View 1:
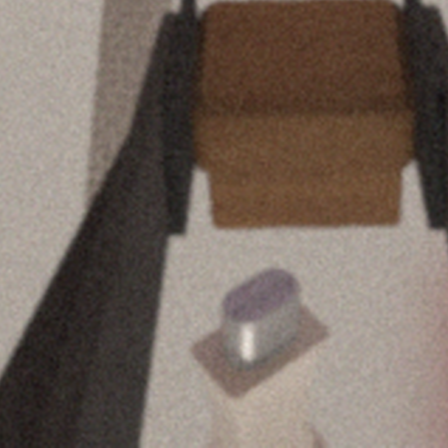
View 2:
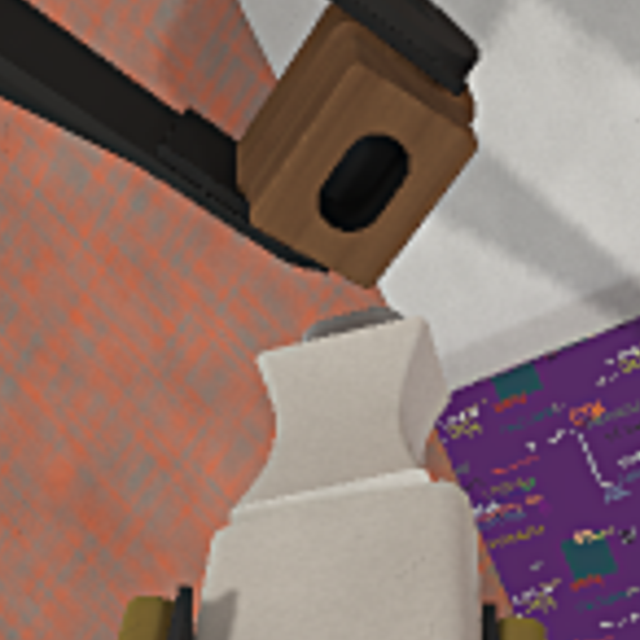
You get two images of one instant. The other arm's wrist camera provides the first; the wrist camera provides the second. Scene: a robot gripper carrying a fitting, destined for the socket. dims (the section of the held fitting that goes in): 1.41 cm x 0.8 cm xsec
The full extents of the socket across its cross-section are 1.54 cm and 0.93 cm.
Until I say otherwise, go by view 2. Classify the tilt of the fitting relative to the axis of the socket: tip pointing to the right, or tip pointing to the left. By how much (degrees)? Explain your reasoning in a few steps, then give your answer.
Tip at x=357, y=339
50 mm back along its center line: x=338, y=599
If it were straight, that would be at x=399, y=608
The difference has a component of 58.5 px to the left
At about 10.38 px/mm, that's 58.5 / 10.38 = 5.6 mm
Its back end leans asin(5.6 / 50) = 6° that way, so its tip points to the right
So: 6° right

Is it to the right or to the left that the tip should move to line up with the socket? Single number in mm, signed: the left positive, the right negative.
-4.3

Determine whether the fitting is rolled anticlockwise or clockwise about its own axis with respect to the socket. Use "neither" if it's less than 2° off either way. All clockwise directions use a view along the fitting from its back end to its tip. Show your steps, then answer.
Across its tip, its midline runs from x=306, y=350 to x=408, y=327
Matched to the socket, that would run from x=327, y=376 to x=387, y=300
So it's rolled about 40° clockwise
So: clockwise

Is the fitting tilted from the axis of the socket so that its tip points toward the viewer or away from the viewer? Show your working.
Tip at x=357, y=339
50 mm back along its center line: x=338, y=599
If it were straight, that would be at x=399, y=608
The difference has a component of 16.3 px toward the viewer
At about 7.74 px/mm, that's 16.3 / 7.74 = 2.1 mm
Its back end leans asin(2.1 / 50) = 2° that way, so its tip points away from the viewer
So: away

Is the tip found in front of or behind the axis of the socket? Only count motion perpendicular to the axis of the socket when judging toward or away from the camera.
behind

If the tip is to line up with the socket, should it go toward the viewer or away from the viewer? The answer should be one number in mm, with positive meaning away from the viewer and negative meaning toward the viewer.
-6.8
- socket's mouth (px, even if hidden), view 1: x=305, y=172
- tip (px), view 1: x=260, y=294
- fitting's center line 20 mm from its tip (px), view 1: x=260, y=388
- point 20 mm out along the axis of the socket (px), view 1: x=308, y=266
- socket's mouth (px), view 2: x=363, y=183
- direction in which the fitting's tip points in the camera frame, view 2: [0.01, -0.60, 0.80]
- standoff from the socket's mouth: 28.2 mm
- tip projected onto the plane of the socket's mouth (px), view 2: x=340, y=233
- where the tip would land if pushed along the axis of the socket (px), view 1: x=253, y=165
